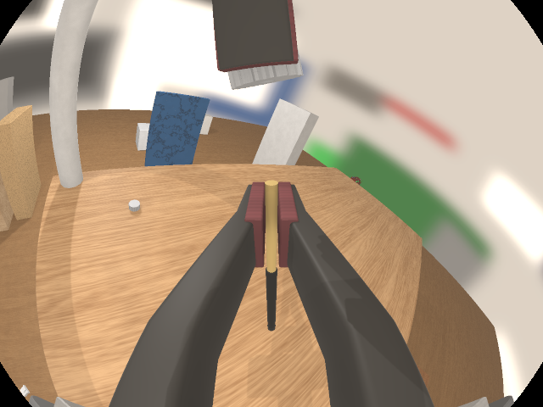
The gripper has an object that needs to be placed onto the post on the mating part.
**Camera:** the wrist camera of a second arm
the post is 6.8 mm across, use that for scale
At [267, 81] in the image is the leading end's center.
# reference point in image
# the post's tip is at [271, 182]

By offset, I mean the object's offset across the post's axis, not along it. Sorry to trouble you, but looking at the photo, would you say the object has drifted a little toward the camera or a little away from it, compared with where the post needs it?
toward
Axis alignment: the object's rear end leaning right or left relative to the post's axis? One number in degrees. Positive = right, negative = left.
-12
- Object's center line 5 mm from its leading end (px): [265, 70]
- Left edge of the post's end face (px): [264, 182]
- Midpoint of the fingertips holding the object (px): [266, 72]
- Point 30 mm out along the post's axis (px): [271, 123]
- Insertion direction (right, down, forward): [0.00, 0.86, 0.51]
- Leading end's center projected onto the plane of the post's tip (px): [268, 185]
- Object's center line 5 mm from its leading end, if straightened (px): [267, 70]
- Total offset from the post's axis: 4 mm
